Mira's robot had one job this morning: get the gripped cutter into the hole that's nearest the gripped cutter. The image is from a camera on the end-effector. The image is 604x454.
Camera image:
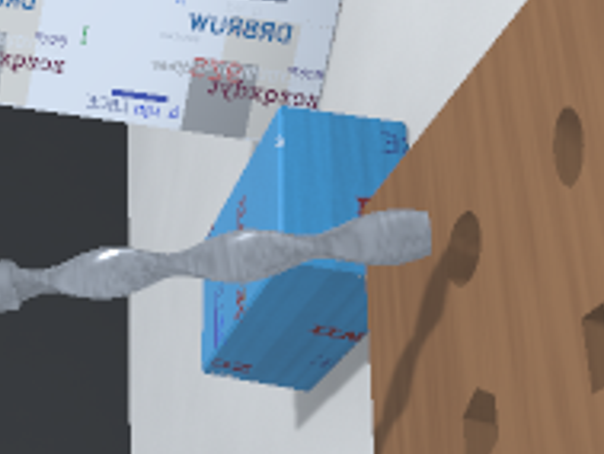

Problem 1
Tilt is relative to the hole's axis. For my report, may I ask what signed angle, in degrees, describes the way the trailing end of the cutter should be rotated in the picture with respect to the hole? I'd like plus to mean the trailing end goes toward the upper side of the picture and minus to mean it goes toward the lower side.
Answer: +18°

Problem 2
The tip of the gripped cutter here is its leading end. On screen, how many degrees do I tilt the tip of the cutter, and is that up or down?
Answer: 18°, down

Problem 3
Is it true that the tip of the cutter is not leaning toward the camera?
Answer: No

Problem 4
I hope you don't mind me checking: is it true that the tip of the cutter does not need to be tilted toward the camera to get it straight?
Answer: Yes

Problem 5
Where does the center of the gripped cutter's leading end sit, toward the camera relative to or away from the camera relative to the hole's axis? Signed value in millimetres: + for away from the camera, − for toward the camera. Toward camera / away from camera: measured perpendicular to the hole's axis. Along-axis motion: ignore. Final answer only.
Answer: 1.8

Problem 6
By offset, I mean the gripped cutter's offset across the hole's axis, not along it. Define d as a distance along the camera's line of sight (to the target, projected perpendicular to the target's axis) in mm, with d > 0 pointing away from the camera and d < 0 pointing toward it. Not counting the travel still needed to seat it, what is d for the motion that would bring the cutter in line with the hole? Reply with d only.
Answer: -1.8

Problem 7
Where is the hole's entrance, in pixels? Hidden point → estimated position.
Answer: (463, 249)

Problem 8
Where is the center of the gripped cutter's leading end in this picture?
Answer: (428, 232)

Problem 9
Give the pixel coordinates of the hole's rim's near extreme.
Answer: (480, 251)

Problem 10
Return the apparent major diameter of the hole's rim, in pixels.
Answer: 76 px

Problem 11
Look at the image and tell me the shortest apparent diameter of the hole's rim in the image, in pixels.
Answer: 32 px

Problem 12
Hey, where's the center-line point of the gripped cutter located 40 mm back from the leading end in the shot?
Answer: (64, 278)

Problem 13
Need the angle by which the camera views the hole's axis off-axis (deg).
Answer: 68°

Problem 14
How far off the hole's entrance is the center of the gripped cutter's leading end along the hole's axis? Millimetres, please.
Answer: 3.0 mm

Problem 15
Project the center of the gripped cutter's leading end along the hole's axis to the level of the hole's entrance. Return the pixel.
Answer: (458, 237)

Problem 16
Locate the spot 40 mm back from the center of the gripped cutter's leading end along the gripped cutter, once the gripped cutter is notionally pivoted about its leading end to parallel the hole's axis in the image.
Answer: (61, 176)
